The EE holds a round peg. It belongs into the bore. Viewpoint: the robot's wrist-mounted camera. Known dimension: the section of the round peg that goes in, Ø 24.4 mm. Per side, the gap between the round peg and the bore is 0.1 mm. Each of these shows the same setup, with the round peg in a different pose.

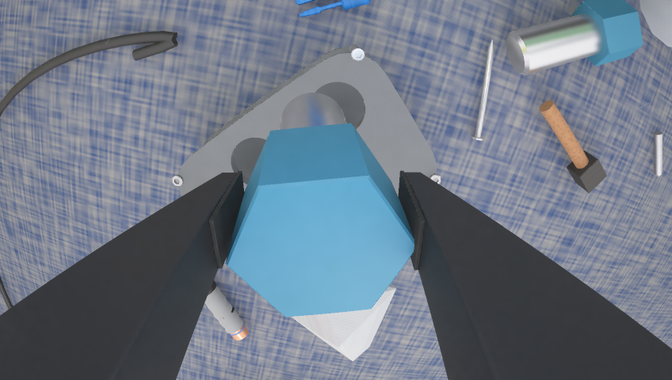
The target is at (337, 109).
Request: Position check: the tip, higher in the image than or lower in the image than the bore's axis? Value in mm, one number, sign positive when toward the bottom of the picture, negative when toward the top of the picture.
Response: -0.1

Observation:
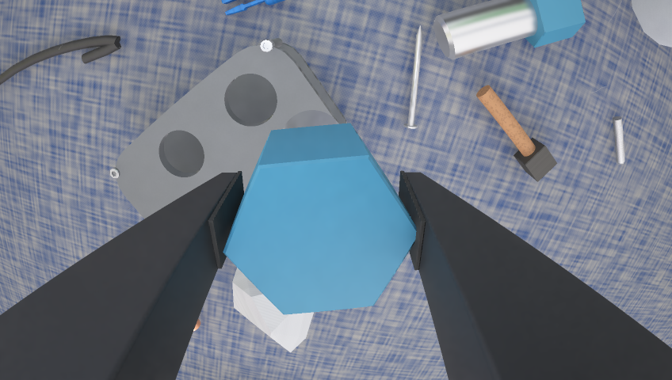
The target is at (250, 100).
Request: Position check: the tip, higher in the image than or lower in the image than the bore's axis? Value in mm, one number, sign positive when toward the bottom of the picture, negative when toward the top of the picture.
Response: 11.3

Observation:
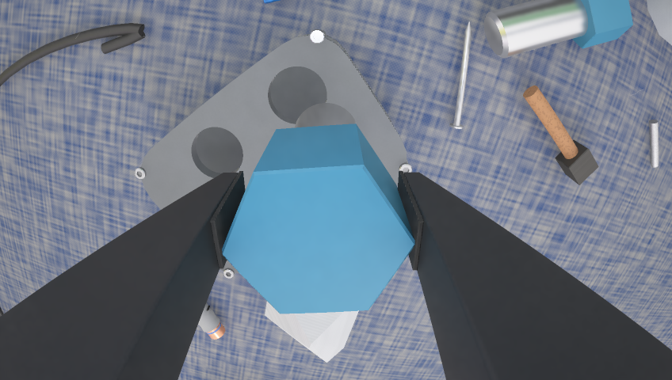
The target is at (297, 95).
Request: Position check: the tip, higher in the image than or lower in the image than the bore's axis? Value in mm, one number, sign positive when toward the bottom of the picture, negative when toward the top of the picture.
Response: 11.9

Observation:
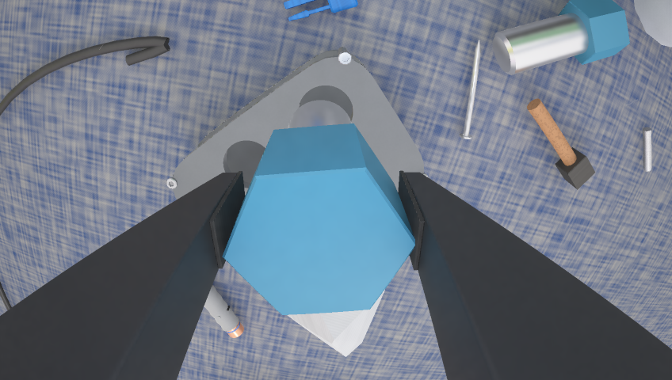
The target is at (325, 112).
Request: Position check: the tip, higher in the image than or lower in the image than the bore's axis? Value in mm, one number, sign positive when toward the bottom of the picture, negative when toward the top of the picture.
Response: 0.7

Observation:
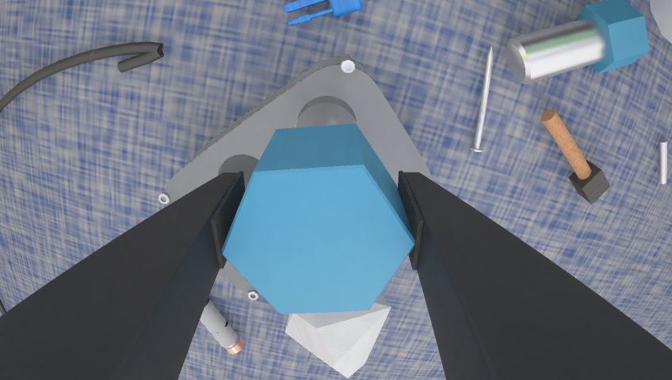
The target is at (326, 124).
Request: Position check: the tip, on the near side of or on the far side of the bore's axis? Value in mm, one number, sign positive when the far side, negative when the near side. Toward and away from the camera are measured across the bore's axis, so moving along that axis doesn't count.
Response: 0.0

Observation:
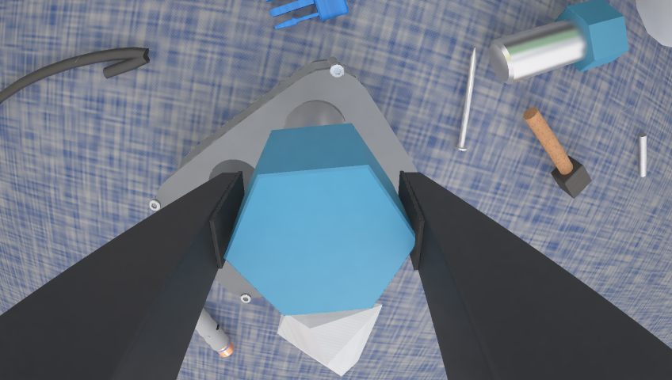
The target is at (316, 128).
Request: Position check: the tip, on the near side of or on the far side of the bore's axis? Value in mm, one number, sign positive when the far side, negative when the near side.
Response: -2.6
